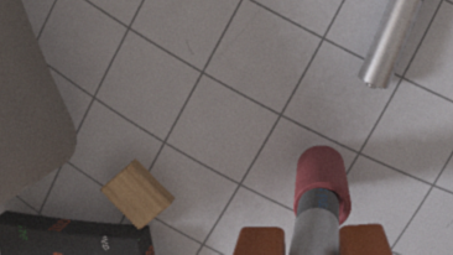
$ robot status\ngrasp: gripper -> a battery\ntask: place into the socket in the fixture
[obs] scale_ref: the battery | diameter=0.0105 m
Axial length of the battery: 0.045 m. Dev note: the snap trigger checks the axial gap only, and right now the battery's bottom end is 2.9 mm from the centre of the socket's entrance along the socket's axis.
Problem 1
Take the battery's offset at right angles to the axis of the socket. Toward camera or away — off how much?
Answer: 2.2 mm toward the camera.
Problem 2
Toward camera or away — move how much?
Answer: 2.2 mm away from the camera.
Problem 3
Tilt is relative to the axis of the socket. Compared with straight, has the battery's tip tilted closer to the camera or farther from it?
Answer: Farther from the camera.
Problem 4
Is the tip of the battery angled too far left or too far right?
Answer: Too far right
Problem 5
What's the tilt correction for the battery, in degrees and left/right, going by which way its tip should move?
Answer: 2° left
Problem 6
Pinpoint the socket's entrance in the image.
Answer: [322, 207]
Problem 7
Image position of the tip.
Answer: [318, 205]
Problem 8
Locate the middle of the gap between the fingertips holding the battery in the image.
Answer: [312, 250]
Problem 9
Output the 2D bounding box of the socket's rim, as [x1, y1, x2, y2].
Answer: [301, 189, 343, 225]
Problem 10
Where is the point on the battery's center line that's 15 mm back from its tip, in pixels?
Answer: [316, 228]
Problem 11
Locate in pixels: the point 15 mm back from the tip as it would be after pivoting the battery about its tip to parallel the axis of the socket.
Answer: [319, 230]
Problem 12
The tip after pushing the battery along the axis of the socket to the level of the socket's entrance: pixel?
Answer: [318, 200]
